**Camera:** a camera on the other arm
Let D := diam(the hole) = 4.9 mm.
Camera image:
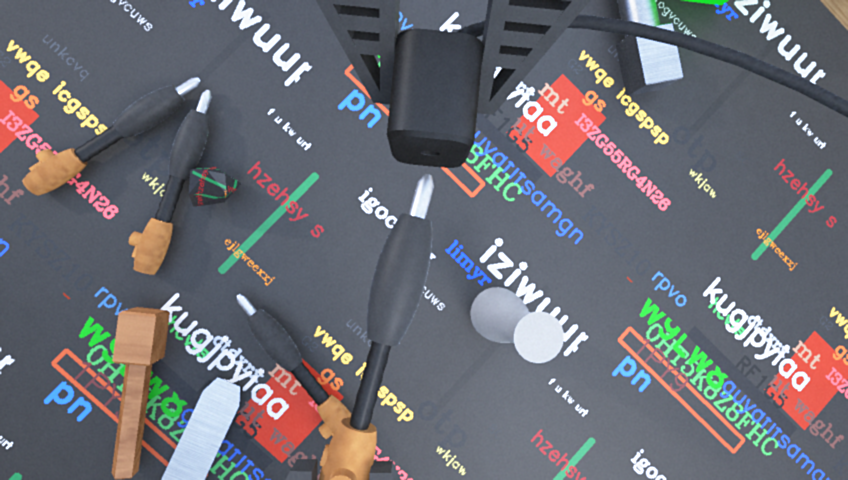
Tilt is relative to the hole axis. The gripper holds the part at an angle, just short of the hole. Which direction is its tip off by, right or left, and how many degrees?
Right, 10 degrees

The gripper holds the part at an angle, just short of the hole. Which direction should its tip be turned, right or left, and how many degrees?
Left, 10 degrees

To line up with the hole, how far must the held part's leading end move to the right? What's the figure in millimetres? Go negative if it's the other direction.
0

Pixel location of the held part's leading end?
[428, 174]

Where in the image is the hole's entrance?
[430, 153]

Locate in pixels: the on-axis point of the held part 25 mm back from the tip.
[401, 271]

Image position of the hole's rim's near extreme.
[430, 151]

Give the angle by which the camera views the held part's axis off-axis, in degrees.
81

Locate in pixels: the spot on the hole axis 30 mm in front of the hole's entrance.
[418, 273]

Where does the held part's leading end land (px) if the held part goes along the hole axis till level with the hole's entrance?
[430, 153]

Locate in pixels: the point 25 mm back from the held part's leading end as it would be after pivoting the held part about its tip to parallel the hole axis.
[418, 275]
